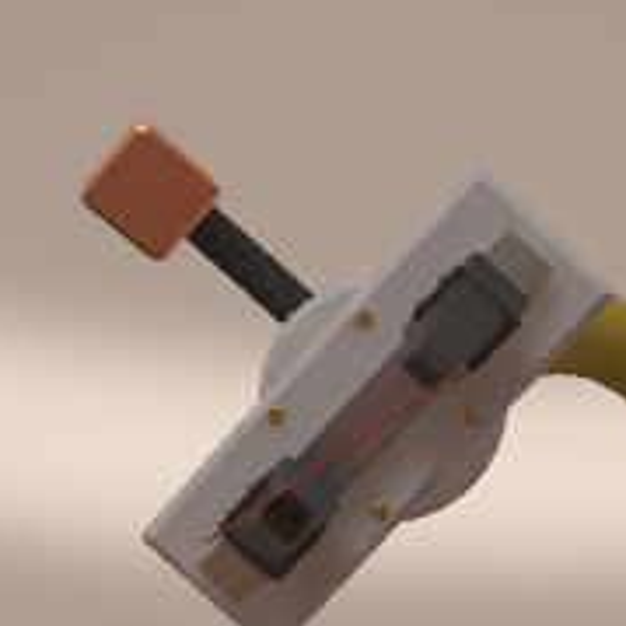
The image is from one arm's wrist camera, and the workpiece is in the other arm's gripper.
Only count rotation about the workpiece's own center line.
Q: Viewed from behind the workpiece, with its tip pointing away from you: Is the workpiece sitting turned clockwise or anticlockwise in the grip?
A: Anticlockwise
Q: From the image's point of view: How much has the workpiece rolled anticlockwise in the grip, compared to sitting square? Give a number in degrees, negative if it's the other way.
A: -13
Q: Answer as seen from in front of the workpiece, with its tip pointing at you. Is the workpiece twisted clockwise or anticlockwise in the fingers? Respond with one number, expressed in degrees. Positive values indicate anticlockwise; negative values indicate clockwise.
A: -13
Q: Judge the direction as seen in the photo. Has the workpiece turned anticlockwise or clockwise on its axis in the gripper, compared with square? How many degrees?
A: Clockwise, 13 degrees
